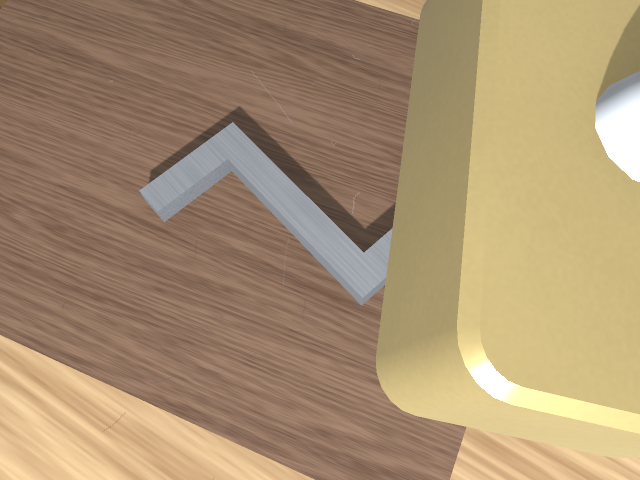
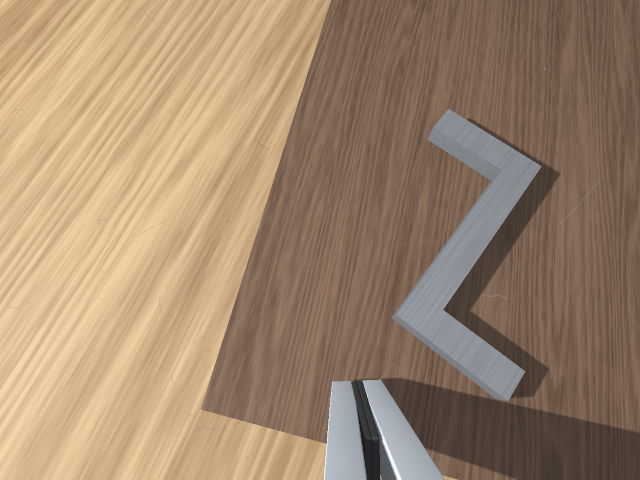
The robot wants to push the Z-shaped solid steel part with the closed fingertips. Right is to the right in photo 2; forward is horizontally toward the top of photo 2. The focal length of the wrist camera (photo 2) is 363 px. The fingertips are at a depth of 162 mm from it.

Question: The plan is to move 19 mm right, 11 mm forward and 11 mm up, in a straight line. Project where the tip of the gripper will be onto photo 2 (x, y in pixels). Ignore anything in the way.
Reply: [402, 372]

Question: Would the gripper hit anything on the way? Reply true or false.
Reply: false

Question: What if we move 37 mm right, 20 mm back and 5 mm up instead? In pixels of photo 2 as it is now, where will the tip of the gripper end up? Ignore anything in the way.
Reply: [449, 451]

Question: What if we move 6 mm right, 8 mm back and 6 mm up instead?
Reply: [373, 420]
